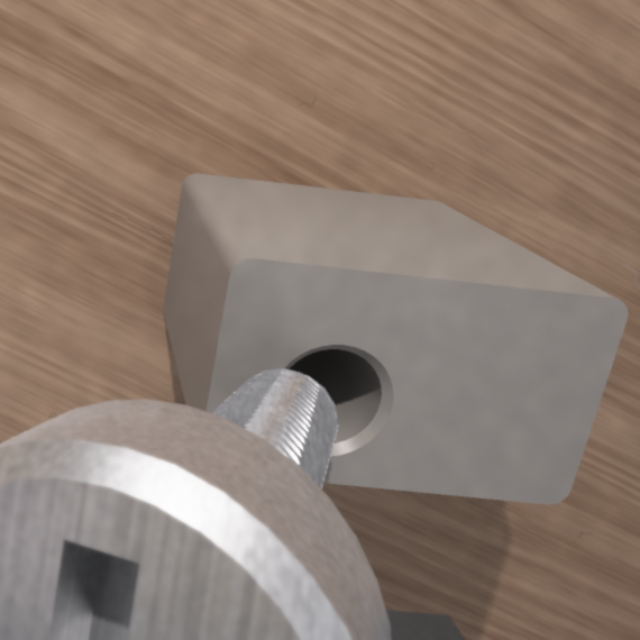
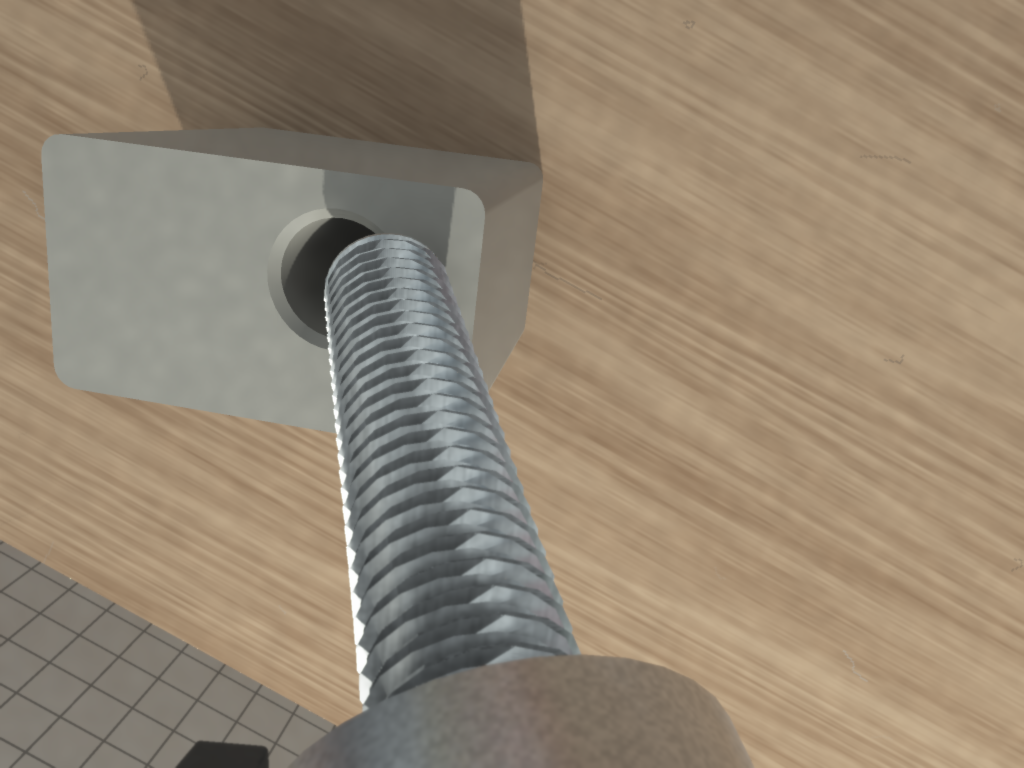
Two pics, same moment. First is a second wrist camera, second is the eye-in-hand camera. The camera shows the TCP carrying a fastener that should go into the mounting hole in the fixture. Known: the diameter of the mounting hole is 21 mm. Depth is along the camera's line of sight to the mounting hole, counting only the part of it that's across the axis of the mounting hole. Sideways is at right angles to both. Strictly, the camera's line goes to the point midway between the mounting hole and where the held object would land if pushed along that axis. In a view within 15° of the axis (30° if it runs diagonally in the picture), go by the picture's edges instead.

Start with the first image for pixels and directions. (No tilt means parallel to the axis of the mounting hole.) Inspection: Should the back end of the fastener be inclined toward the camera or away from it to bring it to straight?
The back end should be inclined 26° away from the camera.

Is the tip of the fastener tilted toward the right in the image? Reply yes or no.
yes

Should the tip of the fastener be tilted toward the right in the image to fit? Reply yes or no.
no

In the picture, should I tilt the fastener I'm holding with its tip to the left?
Yes

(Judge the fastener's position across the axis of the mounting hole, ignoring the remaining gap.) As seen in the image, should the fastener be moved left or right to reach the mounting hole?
Right
